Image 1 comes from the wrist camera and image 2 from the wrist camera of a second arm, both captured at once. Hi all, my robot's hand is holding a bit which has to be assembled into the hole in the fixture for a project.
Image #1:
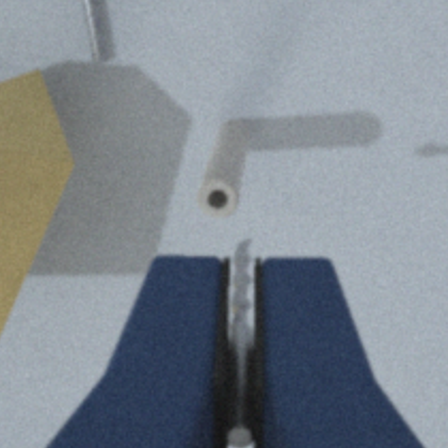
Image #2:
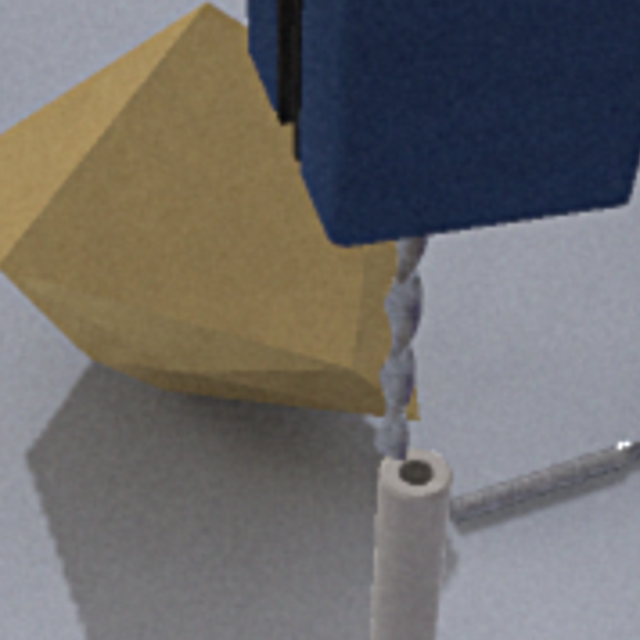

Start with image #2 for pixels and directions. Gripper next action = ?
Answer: Swing the bit's rear end 2° further from the camera, pivoting on its leading end. Shift the bit 2.4 mm to the right and 5.9 mm further from the camera. Then guide it straight in.
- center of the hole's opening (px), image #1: [217, 199]
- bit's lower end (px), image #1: [244, 244]
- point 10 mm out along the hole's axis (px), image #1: [212, 222]
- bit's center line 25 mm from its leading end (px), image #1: [242, 318]
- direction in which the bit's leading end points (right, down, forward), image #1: [0.03, -0.25, 0.97]
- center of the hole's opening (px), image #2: [416, 471]
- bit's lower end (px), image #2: [390, 451]
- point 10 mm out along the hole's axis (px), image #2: [422, 388]
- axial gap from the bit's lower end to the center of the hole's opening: 8.1 mm
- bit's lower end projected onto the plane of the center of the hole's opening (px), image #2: [386, 517]
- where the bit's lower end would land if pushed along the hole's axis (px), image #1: [246, 225]
